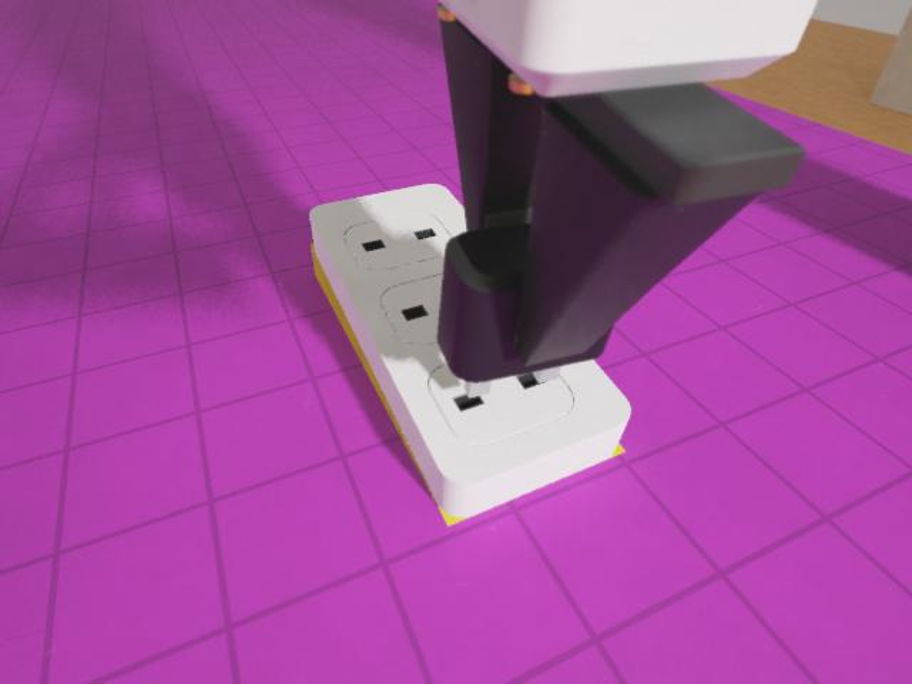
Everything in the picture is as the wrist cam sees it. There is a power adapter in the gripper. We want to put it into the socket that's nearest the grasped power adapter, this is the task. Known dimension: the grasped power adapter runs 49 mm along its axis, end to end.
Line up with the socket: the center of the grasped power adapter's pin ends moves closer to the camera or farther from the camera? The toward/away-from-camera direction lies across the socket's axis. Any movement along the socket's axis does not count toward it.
farther

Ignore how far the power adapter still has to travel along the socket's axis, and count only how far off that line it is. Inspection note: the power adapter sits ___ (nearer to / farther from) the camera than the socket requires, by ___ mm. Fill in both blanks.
Nearer to, 3.8 mm

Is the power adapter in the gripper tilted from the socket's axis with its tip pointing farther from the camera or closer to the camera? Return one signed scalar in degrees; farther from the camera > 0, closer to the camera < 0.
-1

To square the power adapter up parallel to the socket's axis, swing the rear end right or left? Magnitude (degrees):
2 deg left

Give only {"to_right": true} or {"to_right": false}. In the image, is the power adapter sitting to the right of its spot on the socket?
{"to_right": true}

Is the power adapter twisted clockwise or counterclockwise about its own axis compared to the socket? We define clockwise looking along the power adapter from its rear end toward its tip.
clockwise

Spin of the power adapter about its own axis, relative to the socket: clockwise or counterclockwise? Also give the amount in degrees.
6 deg clockwise

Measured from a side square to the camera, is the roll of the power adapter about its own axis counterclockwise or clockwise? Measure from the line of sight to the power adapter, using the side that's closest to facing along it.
counterclockwise

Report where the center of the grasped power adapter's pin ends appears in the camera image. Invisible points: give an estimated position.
[511, 384]

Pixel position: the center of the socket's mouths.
[500, 389]

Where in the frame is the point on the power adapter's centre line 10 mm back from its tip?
[516, 360]

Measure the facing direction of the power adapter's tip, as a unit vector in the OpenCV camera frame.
[-0.09, 0.71, 0.70]

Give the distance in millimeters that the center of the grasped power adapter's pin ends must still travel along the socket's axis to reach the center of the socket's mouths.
7.6 mm

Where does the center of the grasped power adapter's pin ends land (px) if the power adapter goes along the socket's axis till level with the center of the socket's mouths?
[508, 400]
